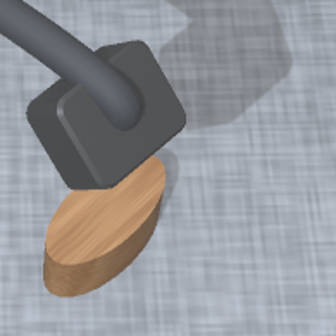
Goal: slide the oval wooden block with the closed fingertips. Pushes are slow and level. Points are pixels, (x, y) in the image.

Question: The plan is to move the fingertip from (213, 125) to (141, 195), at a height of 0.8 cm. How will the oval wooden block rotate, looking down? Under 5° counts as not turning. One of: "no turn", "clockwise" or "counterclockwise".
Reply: no turn
